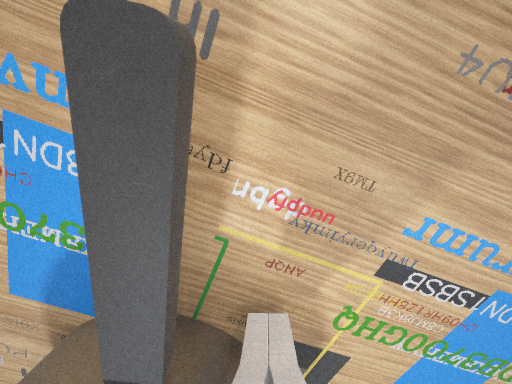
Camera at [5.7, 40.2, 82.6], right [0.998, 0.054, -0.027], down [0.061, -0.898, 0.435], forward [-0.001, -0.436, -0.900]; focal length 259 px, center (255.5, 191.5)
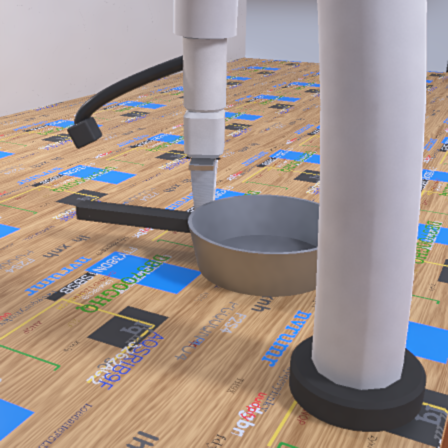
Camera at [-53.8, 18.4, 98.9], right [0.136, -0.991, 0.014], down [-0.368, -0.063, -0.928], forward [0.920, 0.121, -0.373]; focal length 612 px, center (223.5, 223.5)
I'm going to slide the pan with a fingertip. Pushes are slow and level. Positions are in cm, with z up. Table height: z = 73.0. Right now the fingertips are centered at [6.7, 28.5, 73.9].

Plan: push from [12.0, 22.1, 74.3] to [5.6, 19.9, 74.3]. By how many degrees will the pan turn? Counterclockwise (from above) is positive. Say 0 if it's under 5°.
-13
